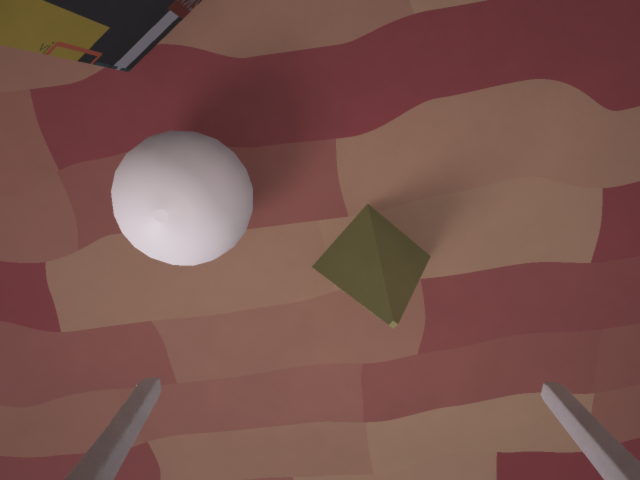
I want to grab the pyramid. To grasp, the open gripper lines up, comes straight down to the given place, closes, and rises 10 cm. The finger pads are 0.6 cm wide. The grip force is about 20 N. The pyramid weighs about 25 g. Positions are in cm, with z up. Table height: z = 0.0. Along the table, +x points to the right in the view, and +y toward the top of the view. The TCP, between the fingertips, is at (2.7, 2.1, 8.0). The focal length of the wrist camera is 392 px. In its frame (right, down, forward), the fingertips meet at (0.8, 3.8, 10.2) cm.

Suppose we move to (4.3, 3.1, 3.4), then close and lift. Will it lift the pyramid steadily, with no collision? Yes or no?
No
